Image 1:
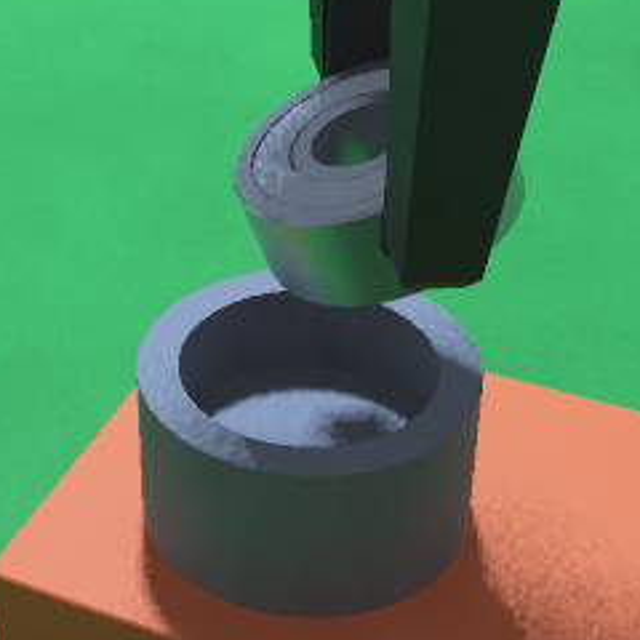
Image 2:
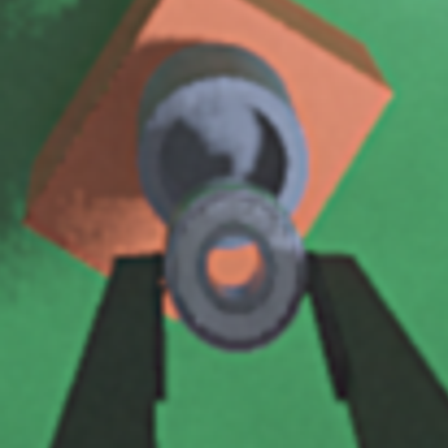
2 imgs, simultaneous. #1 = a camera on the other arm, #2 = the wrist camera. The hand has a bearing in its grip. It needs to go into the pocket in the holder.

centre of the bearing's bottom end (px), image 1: (393, 216)
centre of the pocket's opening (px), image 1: (307, 363)
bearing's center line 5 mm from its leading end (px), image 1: (371, 162)
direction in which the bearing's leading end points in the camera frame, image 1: [0.41, 0.74, 0.53]
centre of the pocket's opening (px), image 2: (223, 163)
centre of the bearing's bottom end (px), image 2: (230, 254)
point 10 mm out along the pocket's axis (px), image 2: (230, 201)
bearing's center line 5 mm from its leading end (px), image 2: (233, 263)
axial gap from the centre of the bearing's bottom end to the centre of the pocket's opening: 12.9 mm
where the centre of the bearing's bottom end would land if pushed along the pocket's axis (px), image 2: (222, 201)
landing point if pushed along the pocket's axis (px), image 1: (384, 359)
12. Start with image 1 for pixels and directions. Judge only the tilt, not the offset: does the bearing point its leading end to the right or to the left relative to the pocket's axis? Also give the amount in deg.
20° right
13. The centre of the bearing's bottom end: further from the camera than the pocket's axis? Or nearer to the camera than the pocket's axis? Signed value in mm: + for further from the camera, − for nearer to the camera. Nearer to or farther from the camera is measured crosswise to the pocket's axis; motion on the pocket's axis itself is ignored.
1.0
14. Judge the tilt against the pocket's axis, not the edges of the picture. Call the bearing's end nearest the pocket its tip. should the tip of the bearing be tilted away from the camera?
no
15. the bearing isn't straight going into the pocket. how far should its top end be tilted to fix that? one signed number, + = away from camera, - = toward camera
+5°
